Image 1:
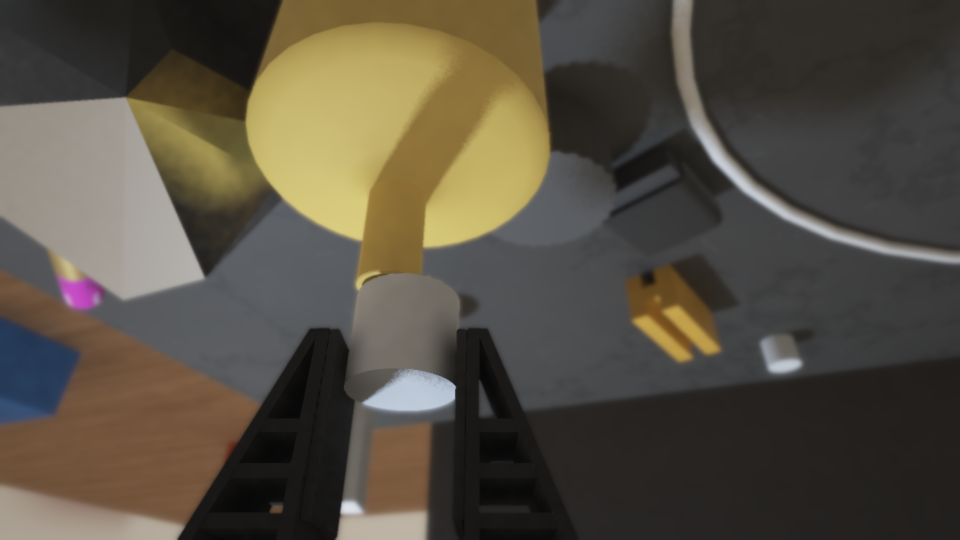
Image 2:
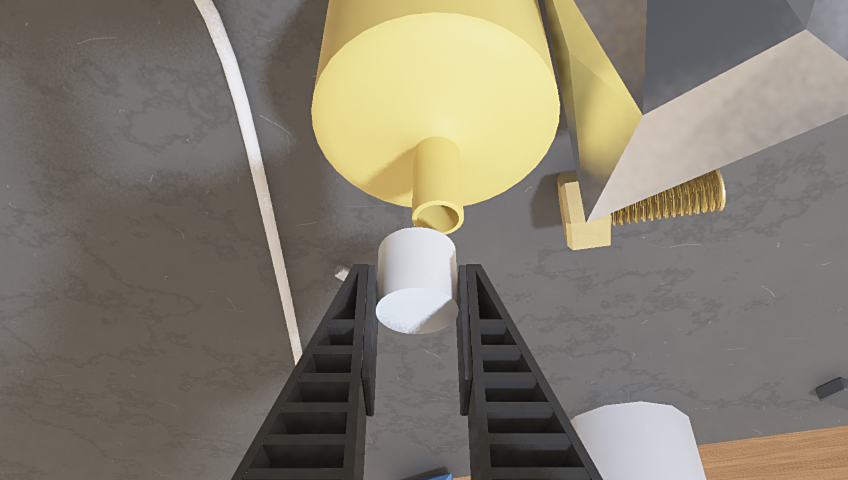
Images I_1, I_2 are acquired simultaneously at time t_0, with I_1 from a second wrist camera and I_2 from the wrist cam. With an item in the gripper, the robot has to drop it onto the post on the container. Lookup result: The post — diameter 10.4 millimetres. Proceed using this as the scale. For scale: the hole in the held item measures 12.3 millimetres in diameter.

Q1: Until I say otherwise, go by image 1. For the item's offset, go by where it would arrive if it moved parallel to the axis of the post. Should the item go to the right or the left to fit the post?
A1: It should go to the left.

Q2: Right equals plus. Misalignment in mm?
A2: 3 mm

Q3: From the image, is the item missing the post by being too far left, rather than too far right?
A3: No

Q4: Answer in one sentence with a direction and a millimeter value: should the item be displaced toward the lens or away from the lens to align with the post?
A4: It should be displaced 5 mm away from the lens.

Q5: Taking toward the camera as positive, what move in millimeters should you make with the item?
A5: -5 mm
